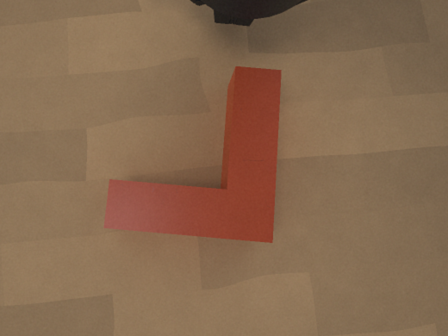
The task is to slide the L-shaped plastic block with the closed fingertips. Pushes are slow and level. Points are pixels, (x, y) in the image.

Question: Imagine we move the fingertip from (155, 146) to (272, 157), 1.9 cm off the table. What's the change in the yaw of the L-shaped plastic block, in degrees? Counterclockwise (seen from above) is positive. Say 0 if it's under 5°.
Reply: -16
